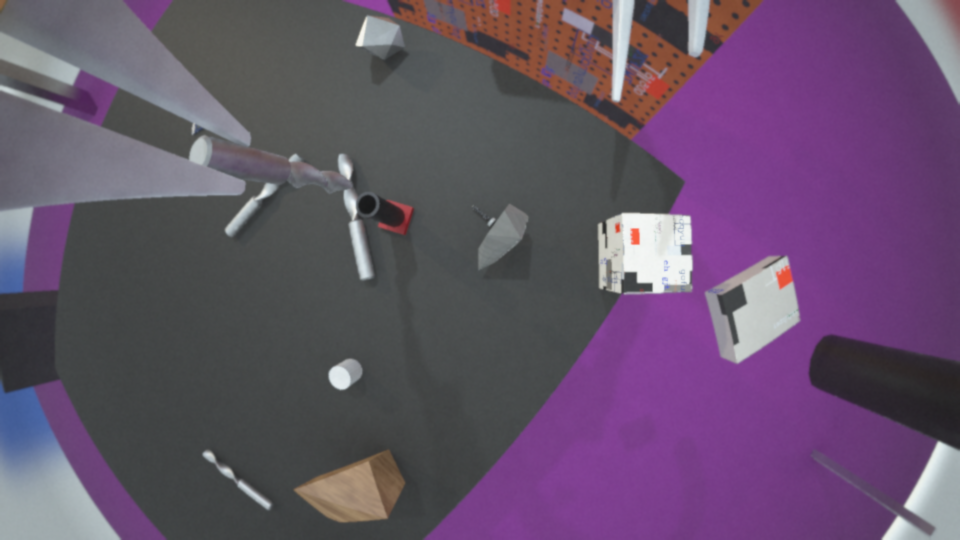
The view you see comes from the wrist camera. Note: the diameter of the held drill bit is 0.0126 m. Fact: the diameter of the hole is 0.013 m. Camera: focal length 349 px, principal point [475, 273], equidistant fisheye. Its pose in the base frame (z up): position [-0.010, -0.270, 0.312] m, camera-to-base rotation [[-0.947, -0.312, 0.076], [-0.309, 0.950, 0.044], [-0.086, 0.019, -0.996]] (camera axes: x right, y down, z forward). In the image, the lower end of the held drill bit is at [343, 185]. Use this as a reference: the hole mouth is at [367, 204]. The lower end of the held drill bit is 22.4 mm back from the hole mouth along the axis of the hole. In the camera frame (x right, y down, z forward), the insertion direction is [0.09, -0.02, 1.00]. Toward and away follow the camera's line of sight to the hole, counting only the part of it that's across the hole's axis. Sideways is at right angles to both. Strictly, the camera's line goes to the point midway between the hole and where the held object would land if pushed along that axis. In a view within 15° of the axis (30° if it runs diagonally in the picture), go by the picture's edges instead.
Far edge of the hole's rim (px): [359, 200]
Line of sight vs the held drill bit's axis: 30°

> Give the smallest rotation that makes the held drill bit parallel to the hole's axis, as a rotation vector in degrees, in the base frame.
[6, 0, 0]
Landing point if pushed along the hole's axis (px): [358, 192]

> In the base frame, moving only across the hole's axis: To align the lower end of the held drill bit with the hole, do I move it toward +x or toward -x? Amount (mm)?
9 mm -x
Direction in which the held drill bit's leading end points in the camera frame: [0.12, -0.11, 0.99]

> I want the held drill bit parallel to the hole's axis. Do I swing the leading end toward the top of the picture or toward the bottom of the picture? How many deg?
6° down

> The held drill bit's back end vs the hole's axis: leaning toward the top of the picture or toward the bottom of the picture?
Down

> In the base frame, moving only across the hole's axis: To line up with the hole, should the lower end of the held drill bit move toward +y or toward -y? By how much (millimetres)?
6 mm +y

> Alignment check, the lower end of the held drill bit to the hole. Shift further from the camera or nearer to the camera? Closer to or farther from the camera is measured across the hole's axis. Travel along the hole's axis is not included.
Nearer

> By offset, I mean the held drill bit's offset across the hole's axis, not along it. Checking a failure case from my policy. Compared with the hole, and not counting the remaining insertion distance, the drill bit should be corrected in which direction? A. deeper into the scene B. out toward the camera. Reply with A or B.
B

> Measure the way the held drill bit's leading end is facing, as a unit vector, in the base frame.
[0.00, -0.10, -0.99]
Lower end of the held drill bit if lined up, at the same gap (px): [352, 198]

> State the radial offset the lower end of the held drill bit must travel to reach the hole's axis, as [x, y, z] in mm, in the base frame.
[-8.7, 5.6, 0.0]
